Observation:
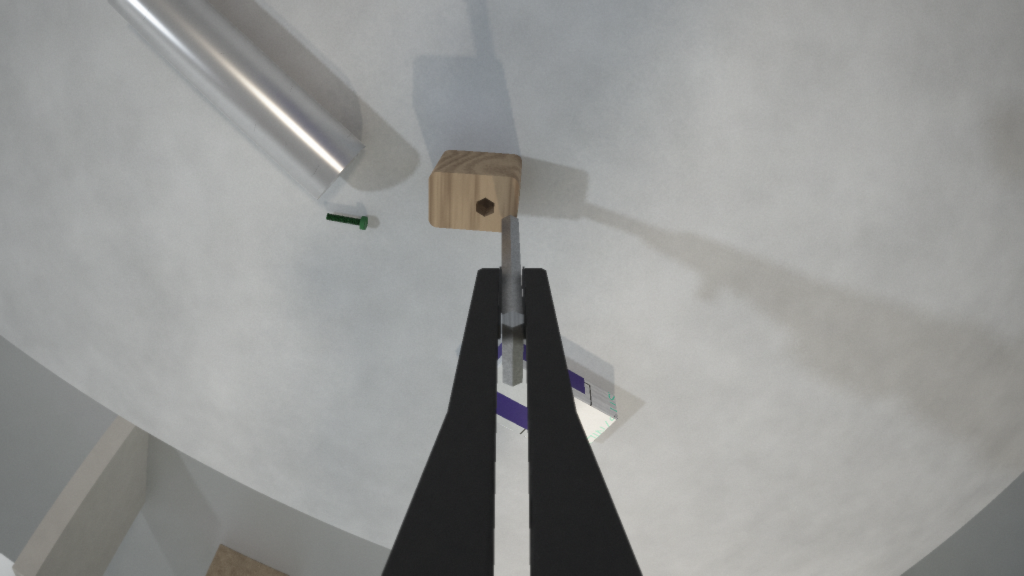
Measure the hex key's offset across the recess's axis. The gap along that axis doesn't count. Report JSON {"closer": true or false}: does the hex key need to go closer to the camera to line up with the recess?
{"closer": true}
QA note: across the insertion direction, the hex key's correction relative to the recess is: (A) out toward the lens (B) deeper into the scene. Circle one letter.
A
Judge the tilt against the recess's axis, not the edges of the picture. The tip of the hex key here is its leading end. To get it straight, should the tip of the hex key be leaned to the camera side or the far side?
Lean it 6° to the far side.
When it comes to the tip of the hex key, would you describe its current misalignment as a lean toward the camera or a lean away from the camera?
Toward
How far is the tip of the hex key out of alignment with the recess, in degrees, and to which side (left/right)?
5 degrees, left
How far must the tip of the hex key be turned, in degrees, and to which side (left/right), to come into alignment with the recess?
5 degrees, right
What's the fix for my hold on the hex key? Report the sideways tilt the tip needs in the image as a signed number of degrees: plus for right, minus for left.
5°
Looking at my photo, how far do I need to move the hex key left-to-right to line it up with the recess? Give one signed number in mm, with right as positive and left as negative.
-9.5 mm
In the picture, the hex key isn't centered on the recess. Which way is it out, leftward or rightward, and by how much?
Rightward, 9.5 mm
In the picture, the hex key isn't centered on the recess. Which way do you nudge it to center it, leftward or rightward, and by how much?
Leftward, 9.5 mm
